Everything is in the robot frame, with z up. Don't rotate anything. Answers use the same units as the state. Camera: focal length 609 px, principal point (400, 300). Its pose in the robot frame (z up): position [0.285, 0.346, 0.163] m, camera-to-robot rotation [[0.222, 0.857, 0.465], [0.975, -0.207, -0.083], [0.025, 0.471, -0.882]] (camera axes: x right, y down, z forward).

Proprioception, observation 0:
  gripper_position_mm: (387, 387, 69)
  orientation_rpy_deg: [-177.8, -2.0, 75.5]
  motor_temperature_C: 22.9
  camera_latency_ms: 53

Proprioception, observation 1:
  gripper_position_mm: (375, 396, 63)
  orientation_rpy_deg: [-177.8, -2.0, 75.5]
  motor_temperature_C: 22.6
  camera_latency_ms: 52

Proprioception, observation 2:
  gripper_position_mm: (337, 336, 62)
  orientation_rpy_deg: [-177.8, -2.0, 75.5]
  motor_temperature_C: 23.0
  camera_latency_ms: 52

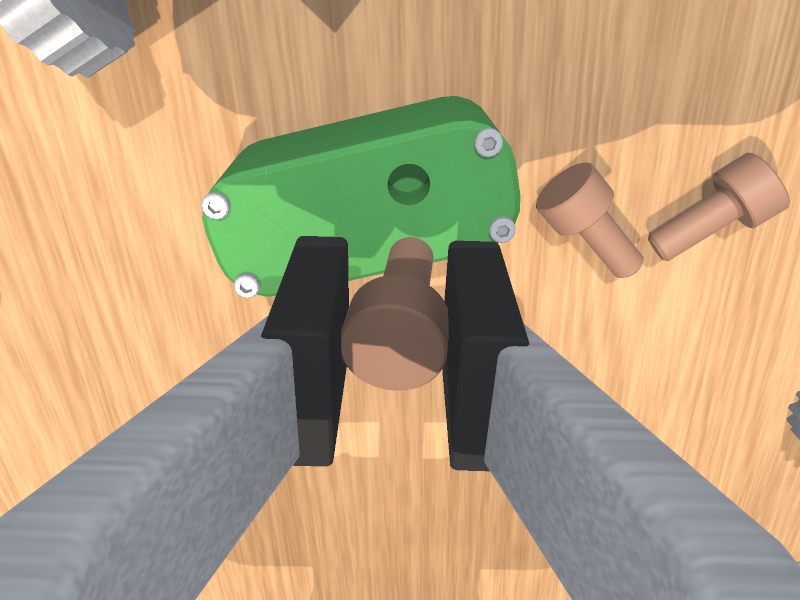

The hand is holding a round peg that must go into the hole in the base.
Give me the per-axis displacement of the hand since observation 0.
(-50, -51, -7)

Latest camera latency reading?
52 ms

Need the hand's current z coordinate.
62
